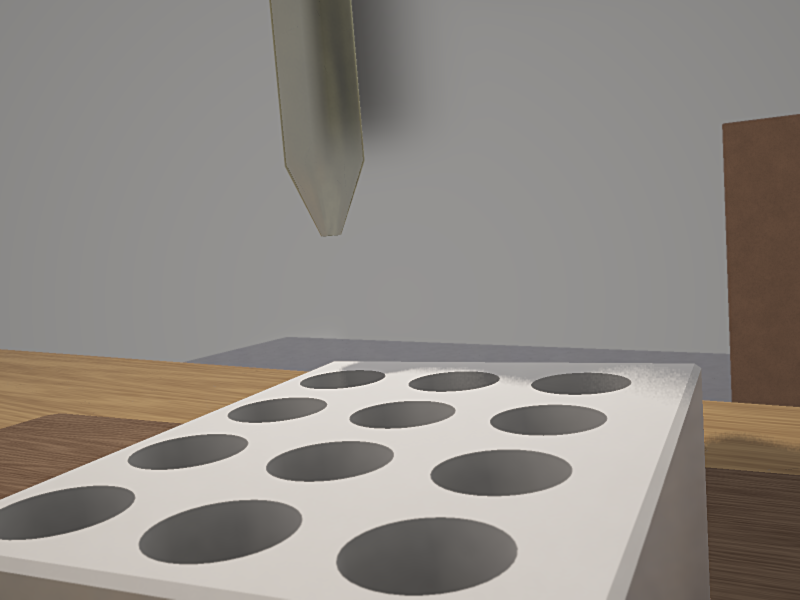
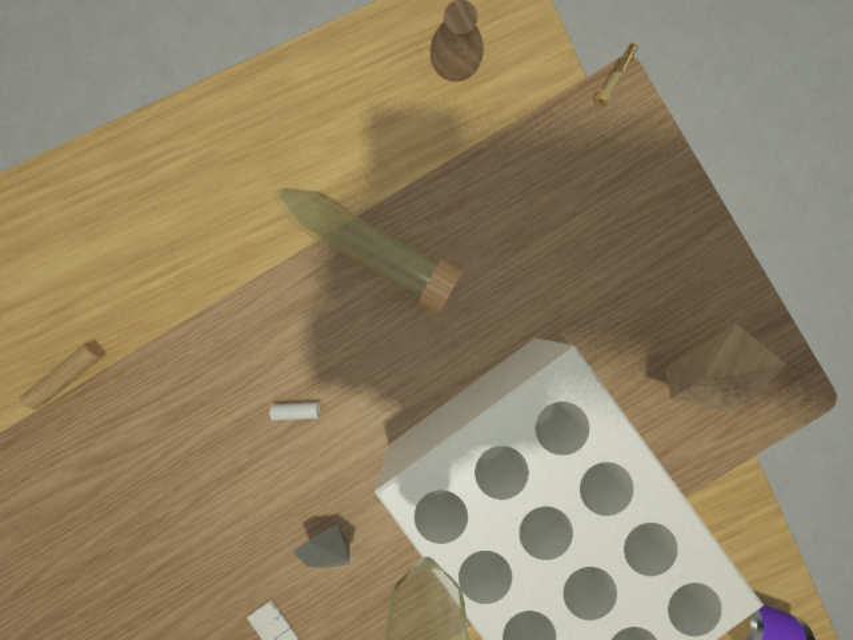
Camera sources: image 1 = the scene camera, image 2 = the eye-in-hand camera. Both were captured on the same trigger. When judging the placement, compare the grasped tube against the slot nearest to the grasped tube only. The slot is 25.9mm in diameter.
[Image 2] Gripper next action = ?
Move the grasped tube 0.66 cm to the right and 0.37 cm away from the viewer. Then slide it straight in.
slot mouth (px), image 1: (342, 379)
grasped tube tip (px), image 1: (331, 235)
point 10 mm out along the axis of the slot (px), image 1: (339, 346)
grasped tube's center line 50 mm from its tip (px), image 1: (316, 67)
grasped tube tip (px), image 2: (426, 564)
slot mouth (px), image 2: (441, 517)
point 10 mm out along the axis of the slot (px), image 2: (441, 527)
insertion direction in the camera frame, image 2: [0.00, -0.01, 1.00]
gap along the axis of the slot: 4.31 cm
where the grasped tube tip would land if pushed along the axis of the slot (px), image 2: (426, 509)
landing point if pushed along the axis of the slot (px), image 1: (343, 374)
